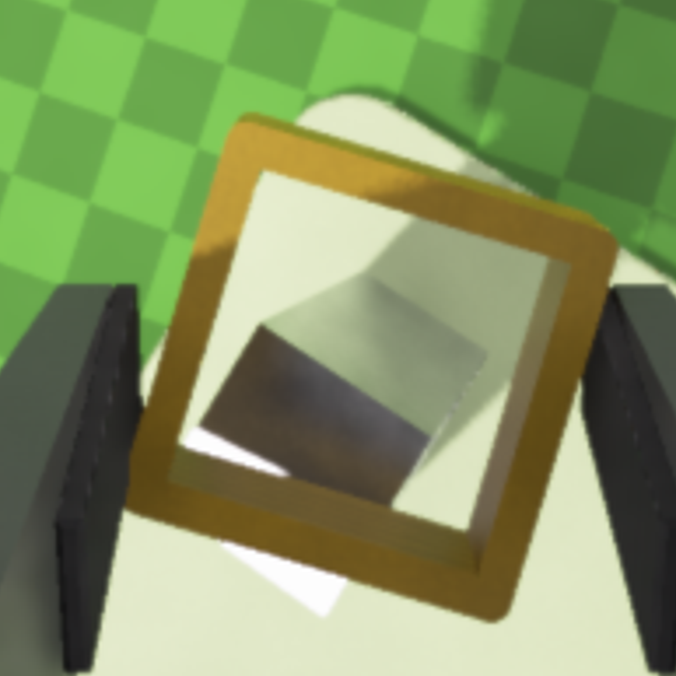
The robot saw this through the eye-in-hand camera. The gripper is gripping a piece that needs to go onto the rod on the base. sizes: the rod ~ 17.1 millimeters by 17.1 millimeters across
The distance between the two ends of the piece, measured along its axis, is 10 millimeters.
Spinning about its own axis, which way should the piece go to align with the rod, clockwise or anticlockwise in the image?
It should go clockwise.
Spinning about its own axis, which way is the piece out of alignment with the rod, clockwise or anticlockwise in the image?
It's out anticlockwise.
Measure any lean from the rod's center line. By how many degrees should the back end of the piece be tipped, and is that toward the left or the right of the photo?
11°, toward the left.
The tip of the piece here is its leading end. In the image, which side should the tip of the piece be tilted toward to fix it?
Right
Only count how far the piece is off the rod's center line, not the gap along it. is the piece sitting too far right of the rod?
yes
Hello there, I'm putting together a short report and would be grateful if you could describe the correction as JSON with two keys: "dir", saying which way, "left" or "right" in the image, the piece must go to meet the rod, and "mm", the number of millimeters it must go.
{"dir": "left", "mm": 6.9}
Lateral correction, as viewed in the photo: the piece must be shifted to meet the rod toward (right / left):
Left
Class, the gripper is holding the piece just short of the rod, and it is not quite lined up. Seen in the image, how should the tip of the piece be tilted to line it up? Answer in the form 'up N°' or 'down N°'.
down 5°
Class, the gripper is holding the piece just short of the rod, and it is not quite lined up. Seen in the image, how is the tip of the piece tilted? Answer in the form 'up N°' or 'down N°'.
up 5°
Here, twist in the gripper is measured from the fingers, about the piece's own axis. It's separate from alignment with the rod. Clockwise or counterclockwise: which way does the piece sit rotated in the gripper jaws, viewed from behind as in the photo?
Clockwise
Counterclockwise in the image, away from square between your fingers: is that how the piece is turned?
No
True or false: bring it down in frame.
True
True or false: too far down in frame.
False
